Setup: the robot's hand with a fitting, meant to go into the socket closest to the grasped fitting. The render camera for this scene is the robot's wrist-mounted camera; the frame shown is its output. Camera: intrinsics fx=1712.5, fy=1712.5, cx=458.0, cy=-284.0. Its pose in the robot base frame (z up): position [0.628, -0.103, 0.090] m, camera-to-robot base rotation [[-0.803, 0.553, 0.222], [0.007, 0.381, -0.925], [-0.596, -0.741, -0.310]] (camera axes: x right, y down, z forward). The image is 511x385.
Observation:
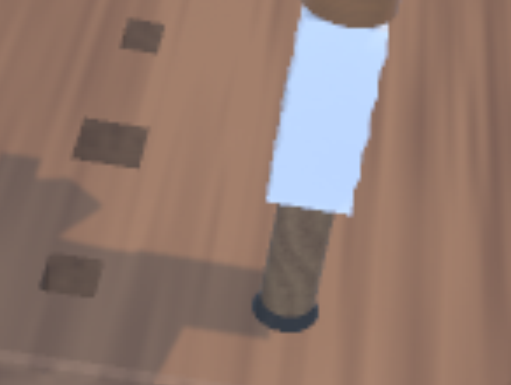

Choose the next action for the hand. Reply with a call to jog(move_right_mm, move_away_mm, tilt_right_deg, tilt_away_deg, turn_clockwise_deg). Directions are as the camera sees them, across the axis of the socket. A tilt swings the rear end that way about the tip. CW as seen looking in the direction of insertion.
jog(0.0, 0.0, 0, 0, 0)
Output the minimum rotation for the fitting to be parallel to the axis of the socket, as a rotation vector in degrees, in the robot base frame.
[0, 0, 0]
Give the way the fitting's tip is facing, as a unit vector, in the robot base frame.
[0.74, 0.00, -0.67]
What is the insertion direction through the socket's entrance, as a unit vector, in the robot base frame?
[0.74, 0.00, -0.67]
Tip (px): (287, 297)
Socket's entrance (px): (285, 308)
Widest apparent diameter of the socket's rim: 63 px
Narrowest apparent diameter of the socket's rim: 44 px
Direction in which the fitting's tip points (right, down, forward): [-0.20, 0.91, 0.37]
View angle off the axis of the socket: 48.4°
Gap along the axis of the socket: 1 mm
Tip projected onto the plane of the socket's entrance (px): (285, 308)
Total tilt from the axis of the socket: 0.0°
